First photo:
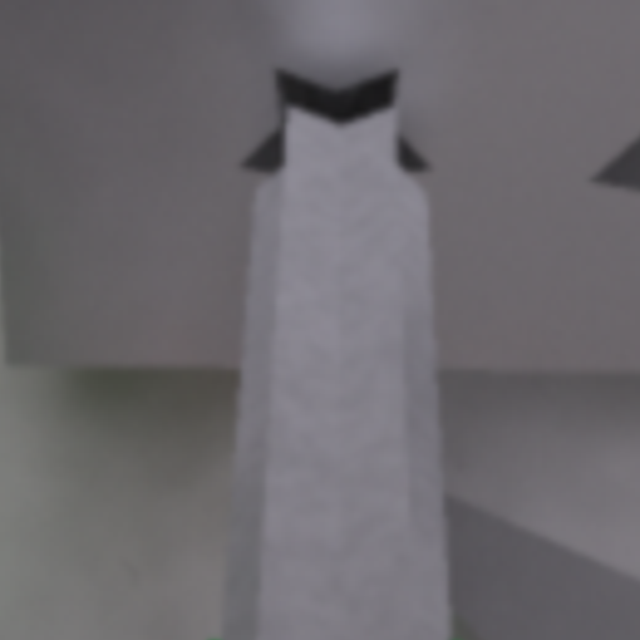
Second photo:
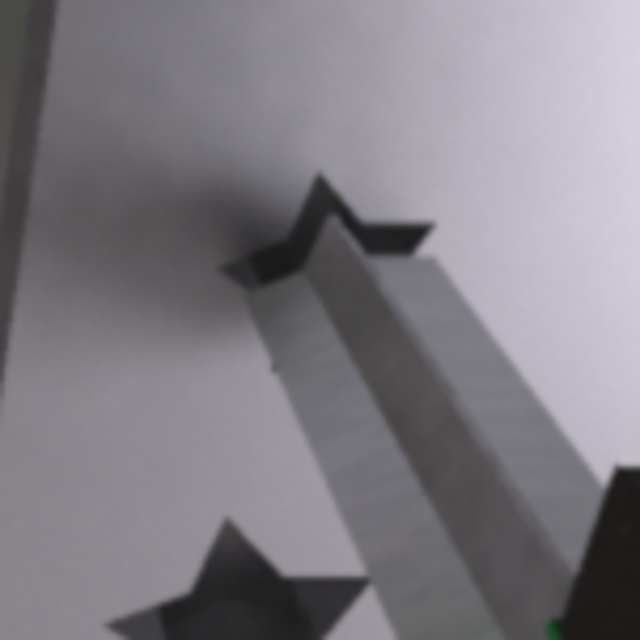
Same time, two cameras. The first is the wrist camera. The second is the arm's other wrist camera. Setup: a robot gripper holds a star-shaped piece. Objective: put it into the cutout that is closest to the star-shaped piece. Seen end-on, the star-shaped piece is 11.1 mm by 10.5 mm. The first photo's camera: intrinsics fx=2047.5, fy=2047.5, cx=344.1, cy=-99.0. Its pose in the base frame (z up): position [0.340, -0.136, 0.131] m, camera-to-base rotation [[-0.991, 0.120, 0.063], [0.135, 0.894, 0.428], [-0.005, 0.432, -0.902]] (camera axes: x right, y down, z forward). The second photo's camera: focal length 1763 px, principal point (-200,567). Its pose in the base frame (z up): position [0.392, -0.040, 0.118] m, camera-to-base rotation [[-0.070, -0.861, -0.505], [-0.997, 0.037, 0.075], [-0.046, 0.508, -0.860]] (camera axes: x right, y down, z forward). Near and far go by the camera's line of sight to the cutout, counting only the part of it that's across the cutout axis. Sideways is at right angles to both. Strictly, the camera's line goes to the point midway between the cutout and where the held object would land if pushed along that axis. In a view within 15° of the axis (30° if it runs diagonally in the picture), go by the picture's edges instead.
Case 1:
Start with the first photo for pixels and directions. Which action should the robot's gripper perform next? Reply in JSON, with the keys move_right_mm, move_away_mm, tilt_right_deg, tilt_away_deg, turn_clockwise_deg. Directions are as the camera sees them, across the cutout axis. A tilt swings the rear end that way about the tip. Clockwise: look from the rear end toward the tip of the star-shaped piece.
{"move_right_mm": -0.4, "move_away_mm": 0.0, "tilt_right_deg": 0, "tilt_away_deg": 0, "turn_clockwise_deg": 0}
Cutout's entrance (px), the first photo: (336,140)
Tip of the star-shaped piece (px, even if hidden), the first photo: (341,163)
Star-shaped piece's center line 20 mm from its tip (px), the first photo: (338,359)
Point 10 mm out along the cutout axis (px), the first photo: (334,228)
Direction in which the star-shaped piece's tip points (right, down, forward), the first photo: [0.01, -0.43, 0.90]
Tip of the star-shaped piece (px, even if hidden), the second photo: (337,300)
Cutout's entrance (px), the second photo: (329,278)
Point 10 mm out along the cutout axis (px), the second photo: (367,343)
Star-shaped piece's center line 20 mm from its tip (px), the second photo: (424,452)
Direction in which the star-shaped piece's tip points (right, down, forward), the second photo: [0.05, -0.51, 0.86]
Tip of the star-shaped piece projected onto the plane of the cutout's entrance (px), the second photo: (327,283)
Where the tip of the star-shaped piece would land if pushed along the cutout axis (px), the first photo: (341,141)

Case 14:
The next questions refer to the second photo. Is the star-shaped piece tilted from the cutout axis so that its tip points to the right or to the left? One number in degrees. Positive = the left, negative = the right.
0.0
